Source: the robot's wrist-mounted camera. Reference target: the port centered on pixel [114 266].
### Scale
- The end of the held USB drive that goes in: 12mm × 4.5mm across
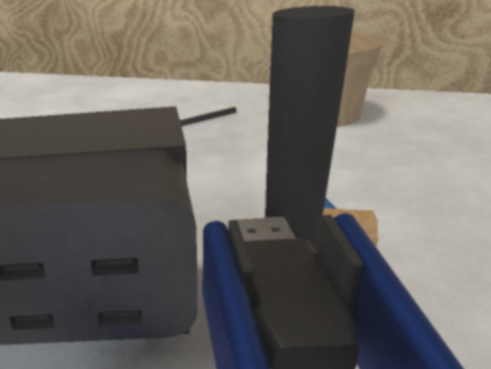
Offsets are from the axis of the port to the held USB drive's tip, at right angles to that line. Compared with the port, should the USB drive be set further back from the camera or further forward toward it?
Further back
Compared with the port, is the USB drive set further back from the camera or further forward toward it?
Further forward
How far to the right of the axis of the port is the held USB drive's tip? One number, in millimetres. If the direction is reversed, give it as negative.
36.5
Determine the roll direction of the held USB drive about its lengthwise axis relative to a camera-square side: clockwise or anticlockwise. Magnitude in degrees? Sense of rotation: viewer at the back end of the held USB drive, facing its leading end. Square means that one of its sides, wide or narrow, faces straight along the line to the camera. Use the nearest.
Clockwise, 21.9 deg
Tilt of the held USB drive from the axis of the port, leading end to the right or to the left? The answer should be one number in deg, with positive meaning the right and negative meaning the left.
0.0
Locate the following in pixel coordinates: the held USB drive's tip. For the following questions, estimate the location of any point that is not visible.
(257, 225)
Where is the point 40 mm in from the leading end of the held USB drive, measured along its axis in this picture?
(310, 350)
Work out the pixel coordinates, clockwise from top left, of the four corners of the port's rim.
(90, 260), (138, 257), (139, 273), (92, 276)
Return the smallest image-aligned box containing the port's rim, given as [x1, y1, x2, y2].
[90, 257, 139, 276]
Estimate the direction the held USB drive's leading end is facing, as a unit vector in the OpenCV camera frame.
[0.02, -0.48, 0.88]
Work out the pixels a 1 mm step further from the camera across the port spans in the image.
3.1
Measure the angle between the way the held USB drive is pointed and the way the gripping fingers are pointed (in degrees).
2.3 deg
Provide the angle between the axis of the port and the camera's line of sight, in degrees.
35.6 deg
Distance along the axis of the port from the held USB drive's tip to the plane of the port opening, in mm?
8.0 mm
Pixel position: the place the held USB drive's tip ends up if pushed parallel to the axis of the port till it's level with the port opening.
(250, 209)
